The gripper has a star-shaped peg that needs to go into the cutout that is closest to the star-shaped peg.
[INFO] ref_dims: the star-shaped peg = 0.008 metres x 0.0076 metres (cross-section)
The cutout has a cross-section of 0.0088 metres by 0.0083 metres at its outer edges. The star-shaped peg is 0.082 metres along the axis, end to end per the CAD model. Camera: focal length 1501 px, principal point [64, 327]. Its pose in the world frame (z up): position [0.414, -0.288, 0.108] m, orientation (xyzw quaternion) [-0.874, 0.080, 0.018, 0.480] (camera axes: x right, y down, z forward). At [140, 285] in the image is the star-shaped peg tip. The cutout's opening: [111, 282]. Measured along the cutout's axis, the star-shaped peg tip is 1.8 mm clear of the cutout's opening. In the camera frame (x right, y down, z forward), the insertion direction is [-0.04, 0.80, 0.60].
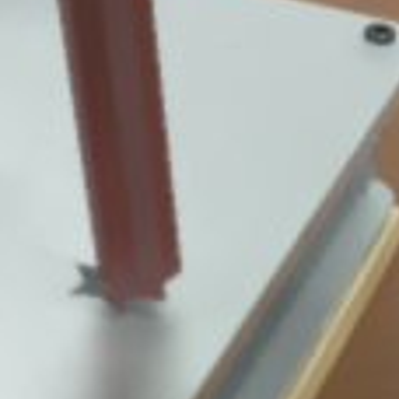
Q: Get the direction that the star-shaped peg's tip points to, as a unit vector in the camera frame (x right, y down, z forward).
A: [0.13, 0.80, 0.59]

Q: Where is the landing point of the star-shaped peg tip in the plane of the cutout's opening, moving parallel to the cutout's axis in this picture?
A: [139, 301]

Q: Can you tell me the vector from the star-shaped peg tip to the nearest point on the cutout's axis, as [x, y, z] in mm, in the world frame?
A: [-2.1, 3.2, 0.6]

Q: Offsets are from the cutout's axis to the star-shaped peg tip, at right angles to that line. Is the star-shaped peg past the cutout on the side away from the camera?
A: No

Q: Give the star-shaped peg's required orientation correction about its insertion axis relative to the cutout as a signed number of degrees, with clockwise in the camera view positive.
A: 23°

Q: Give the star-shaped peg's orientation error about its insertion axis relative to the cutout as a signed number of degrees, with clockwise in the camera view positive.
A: -23°

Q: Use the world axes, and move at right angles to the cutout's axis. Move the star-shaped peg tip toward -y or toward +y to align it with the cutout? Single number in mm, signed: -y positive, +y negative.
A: -3.2

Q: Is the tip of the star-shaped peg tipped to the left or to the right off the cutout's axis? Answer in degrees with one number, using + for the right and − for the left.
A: 10

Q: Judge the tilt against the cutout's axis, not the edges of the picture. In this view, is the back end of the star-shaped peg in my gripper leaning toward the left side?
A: Yes

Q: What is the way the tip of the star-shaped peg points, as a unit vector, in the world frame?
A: [0.03, 0.06, -1.00]
